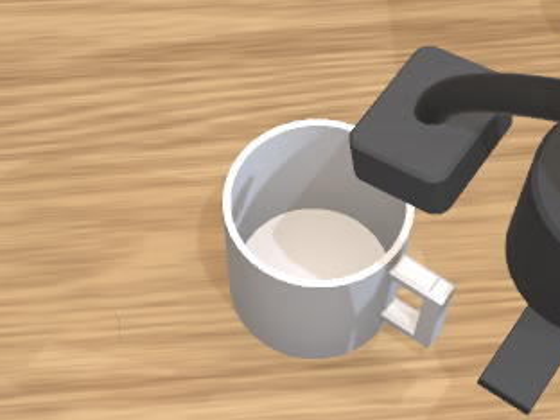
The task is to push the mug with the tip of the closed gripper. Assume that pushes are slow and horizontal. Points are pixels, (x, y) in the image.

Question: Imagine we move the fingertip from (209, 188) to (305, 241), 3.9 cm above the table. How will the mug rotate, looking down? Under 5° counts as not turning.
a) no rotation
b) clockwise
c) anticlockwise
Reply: a

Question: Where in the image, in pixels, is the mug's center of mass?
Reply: (325, 255)

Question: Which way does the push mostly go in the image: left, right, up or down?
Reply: right
